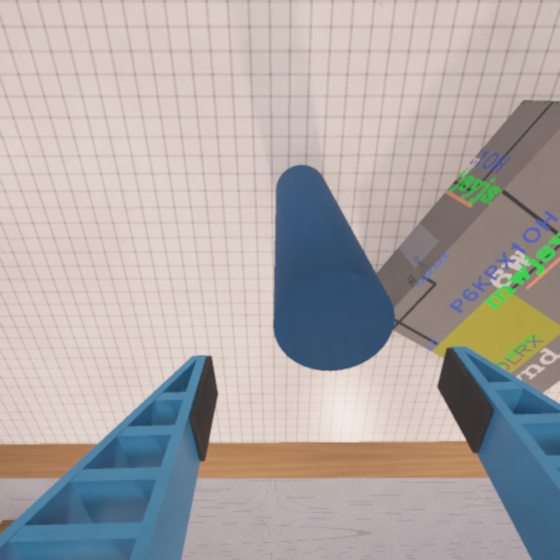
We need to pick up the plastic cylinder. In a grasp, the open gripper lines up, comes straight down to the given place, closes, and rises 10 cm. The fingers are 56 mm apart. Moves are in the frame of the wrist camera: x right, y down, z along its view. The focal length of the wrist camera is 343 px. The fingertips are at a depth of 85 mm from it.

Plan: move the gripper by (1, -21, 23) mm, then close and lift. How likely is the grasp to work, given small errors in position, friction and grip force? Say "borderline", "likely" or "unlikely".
likely

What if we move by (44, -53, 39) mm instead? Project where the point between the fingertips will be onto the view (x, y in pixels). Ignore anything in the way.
(434, 197)

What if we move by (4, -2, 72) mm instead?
(314, 325)

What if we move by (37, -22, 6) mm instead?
(465, 283)

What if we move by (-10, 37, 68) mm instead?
(283, 413)

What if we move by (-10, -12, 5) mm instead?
(287, 319)

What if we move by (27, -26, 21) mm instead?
(403, 269)

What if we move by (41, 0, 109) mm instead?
(372, 319)
